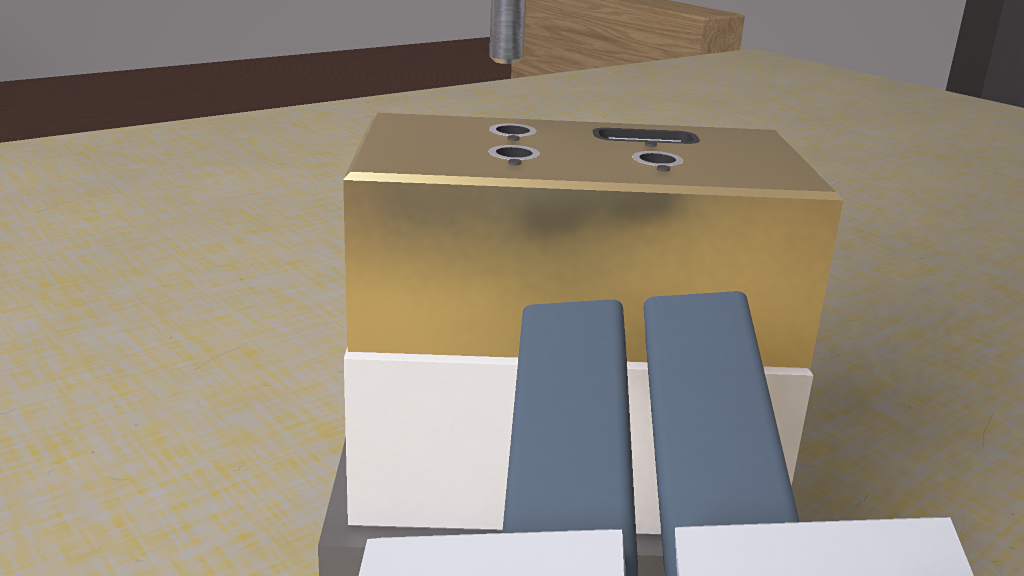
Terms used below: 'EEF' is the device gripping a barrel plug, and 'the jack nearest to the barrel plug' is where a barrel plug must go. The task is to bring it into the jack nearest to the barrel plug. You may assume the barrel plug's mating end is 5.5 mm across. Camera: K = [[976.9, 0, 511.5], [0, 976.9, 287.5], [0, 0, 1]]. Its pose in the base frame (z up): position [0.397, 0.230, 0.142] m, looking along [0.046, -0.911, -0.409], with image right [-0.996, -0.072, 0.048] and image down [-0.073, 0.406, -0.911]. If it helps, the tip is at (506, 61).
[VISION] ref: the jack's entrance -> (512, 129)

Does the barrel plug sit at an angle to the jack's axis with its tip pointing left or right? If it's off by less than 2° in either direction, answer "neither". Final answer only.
neither
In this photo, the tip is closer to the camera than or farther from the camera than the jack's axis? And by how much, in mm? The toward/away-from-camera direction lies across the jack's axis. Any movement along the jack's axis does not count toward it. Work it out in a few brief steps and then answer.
Tip at (506, 61), jack at (512, 129)
Gap along the axis ≈ 11.6 mm
Pushed straight in, it lands at (503, 132)
Its miss has a component of 2.7 px closer to the camera
Scale that way ≈ 1.59 px/mm
Offset = 2.7 / 1.59 = 1.7 mm
So: 1.7 mm closer
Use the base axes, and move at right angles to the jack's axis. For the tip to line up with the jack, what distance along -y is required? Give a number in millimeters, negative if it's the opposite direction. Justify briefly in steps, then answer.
Move right ≈ 1.6 mm, along [-1.00, -0.06, 0.00]
Move farther from the camera ≈ 1.7 mm, along [0.06, -1.00, 0.00]
y: 1.6 × -0.06 + 1.7 × -1.0 = -1.8 mm
So: 1.8
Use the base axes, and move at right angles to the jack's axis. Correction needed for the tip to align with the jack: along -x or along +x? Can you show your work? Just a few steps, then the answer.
Move right ≈ 1.6 mm, along [-1.00, -0.06, 0.00]
Move farther from the camera ≈ 1.7 mm, along [0.06, -1.00, 0.00]
x: 1.6 × -1.0 + 1.7 × 0.06 = -1.5 mm
So: -x
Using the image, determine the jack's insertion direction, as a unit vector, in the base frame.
[0.00, 0.00, -1.00]
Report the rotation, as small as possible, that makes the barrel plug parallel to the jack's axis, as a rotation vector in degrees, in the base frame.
[-1, -1, 0]
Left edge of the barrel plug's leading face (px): (494, 61)
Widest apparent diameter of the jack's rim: 34 px
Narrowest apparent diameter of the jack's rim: 9 px
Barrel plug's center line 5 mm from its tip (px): (507, 29)
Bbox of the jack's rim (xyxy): [495, 125, 530, 134]
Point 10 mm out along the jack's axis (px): (515, 69)
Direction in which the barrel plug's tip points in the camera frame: [-0.04, 0.92, 0.39]
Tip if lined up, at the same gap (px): (516, 60)
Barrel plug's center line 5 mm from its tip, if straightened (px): (507, 29)
